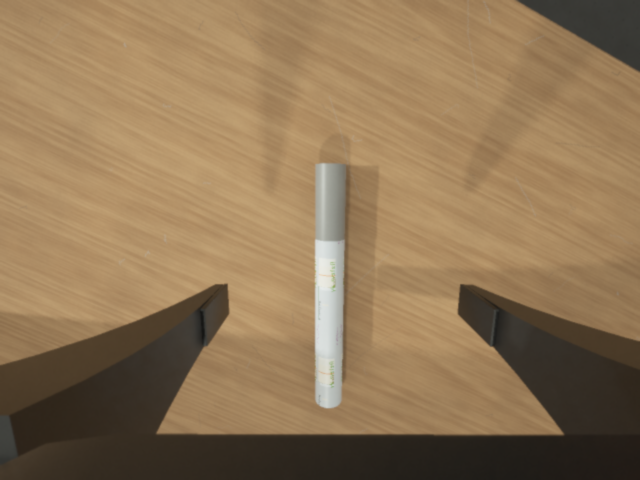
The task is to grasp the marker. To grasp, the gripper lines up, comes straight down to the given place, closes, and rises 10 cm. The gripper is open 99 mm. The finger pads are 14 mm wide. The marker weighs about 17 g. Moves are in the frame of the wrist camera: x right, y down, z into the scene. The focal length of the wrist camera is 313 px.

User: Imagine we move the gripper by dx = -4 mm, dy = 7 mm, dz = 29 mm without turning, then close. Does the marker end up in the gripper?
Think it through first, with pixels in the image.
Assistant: Open fingertips: (238, 300) and (426, 301)
Their height above the table: 23 mm
Way in: clear.
Between the pads: nothing. They close 7 mm short of it.
Answer: No.

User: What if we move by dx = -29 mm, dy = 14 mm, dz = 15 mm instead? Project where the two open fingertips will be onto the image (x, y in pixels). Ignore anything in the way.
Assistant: (178, 321) and (384, 321)

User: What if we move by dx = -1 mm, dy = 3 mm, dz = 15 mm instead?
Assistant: (236, 298) and (442, 299)
